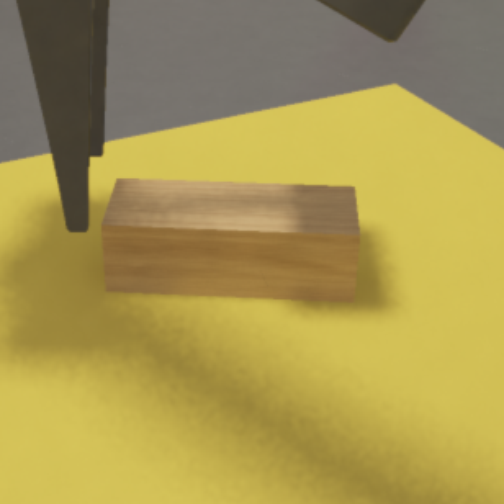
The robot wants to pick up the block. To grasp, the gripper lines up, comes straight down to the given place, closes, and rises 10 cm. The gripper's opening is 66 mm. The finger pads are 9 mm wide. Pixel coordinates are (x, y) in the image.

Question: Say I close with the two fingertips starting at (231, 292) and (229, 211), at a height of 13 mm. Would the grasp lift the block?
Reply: Yes
